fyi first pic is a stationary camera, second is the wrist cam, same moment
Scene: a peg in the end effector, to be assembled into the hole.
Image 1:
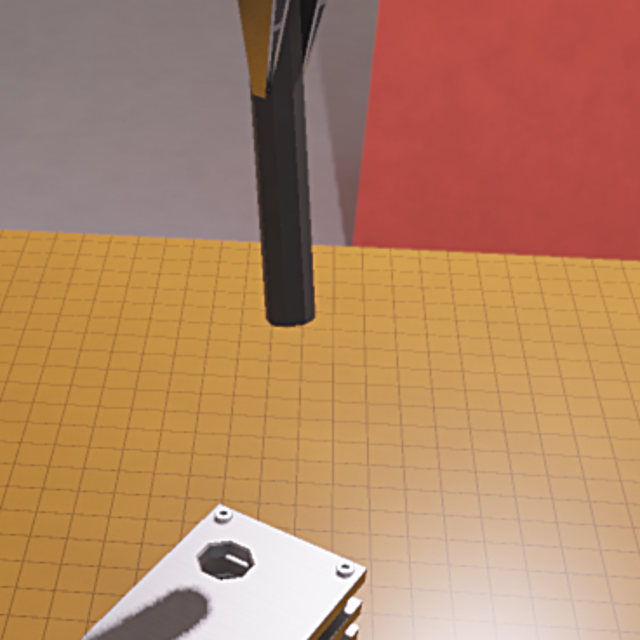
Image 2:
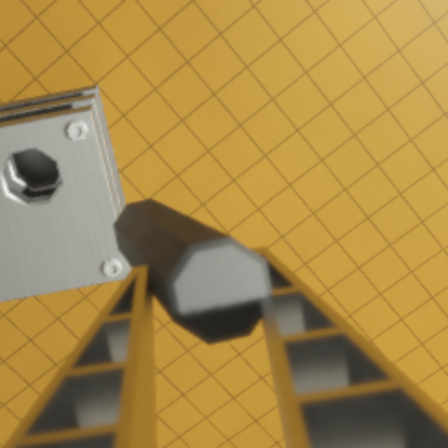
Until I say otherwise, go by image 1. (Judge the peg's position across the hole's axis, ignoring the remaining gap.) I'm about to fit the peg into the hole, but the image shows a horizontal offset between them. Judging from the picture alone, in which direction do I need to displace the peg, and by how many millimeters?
Left, 17.0 mm.

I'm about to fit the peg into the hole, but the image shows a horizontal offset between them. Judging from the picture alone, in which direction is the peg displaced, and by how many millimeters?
Right, 17.0 mm.

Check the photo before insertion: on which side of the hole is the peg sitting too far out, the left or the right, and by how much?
The right, 17.0 mm

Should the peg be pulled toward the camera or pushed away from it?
pulled

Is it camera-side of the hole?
No.

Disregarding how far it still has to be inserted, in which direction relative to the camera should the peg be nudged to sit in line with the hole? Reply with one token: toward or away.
toward

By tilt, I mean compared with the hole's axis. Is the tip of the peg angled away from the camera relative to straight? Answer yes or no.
no

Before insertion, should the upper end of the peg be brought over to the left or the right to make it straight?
right

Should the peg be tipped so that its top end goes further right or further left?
right
